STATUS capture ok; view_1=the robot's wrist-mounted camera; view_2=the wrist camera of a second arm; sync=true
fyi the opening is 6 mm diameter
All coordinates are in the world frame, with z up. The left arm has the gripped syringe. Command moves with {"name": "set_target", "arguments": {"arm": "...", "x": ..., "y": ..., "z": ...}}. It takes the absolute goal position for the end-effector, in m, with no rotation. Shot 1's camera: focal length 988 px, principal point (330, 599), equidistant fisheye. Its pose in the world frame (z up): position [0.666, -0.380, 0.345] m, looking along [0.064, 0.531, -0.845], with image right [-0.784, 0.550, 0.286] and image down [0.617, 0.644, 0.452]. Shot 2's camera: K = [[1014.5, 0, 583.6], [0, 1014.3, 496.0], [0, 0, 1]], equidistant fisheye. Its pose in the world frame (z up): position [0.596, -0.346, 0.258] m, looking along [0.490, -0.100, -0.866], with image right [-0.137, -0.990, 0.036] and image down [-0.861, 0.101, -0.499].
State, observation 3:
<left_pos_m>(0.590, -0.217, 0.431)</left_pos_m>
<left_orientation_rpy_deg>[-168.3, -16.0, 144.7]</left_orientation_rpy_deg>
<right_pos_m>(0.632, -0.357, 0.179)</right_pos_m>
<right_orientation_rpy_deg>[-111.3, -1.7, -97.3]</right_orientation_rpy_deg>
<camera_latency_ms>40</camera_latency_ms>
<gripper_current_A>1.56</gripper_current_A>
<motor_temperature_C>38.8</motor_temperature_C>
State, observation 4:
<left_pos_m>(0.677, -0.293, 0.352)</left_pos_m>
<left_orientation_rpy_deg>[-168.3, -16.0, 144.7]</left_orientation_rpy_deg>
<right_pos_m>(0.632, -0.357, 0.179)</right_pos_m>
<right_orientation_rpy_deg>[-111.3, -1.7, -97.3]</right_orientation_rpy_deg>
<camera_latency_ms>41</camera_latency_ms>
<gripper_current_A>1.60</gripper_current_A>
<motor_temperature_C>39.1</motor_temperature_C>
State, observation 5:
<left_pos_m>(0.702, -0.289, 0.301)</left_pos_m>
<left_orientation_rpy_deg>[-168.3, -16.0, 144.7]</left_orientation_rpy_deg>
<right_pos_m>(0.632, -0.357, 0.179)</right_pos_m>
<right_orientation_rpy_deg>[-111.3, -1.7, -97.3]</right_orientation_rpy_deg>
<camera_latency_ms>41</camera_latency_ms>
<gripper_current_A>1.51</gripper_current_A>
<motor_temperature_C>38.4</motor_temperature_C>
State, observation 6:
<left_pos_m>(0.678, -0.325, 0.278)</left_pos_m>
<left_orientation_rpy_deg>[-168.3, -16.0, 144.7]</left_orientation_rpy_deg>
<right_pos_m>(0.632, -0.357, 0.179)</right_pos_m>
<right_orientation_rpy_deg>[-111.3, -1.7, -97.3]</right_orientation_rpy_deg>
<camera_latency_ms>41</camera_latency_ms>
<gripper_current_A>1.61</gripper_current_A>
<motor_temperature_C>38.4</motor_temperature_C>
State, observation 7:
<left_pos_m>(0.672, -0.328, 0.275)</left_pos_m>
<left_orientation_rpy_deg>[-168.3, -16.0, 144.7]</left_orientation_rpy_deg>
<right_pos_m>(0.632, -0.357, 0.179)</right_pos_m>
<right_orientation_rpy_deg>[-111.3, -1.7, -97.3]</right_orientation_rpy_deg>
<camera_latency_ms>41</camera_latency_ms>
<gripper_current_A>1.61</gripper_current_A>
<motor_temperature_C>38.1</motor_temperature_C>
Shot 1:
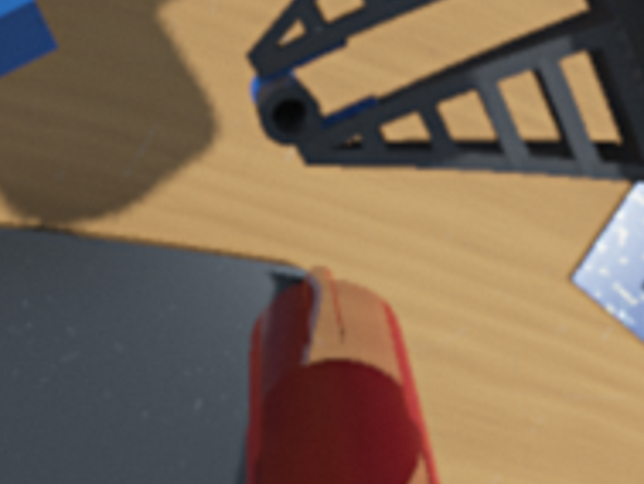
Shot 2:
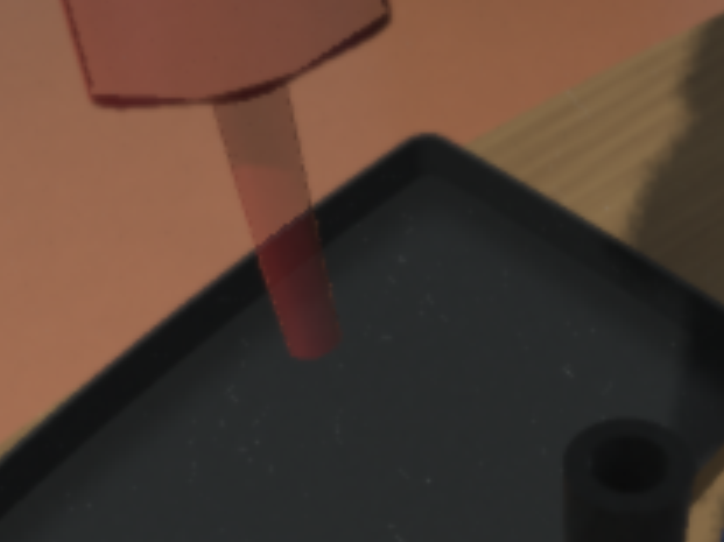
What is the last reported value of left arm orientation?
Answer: [-168.3, -16.0, 144.7]
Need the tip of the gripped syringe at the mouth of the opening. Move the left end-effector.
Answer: {"name": "set_target", "arguments": {"arm": "left", "x": 0.660, "y": -0.351, "z": 0.272}}
